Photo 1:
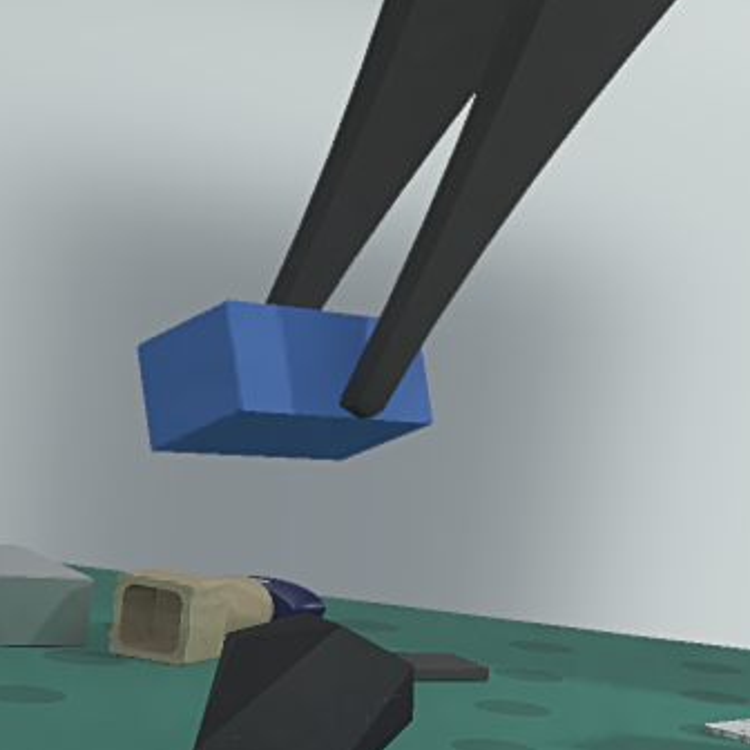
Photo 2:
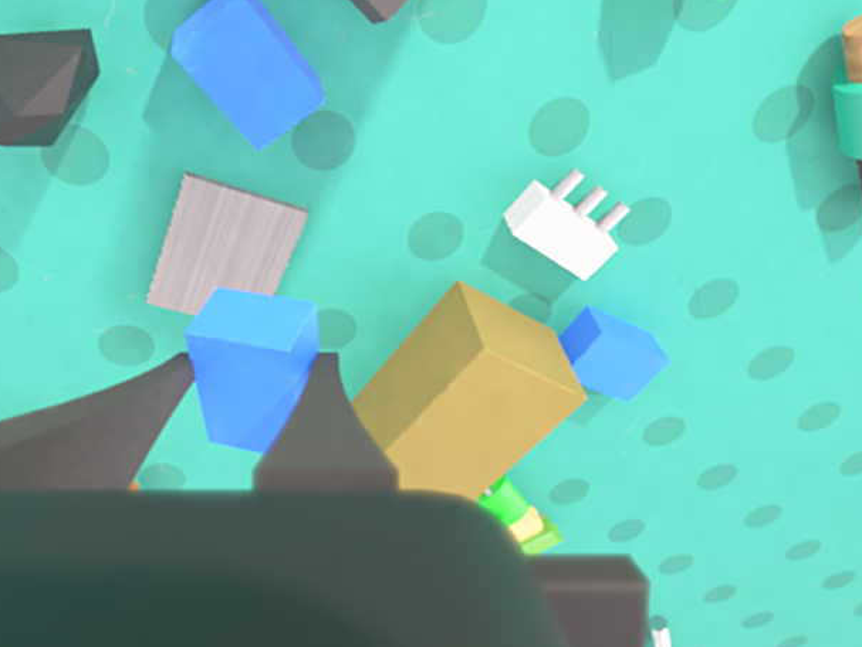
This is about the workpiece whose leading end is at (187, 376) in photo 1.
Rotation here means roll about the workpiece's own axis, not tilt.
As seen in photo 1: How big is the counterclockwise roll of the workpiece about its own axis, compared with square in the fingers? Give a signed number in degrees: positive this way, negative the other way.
+16
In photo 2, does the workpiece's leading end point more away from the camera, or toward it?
away
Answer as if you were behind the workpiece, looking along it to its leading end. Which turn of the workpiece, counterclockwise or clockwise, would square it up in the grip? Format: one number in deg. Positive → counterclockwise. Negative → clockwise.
+16
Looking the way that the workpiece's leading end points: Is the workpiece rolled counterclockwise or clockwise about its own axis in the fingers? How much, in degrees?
clockwise, 16°
